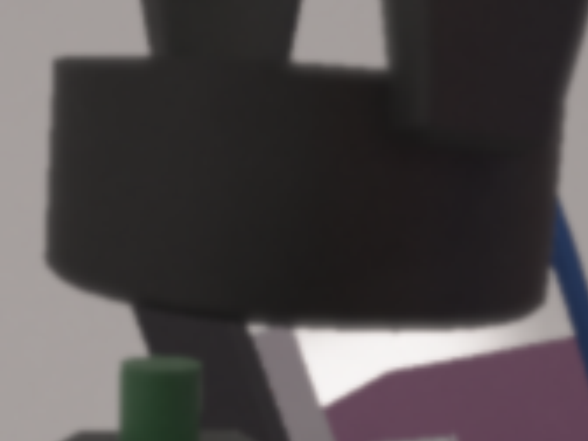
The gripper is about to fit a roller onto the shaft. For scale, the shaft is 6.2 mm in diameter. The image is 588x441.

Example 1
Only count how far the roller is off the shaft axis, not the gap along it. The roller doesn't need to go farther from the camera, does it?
No, it doesn't.

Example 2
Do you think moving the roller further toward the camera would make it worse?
No

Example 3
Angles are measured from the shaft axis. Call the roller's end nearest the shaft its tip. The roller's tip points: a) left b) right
a

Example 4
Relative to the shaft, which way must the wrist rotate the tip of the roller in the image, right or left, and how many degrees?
Right, 2 degrees

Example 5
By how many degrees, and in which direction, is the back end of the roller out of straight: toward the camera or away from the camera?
3°, toward the camera

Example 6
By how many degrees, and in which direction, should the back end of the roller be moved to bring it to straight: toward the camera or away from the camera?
3°, away from the camera

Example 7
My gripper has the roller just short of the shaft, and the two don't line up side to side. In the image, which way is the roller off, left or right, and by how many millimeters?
Right, 10 mm
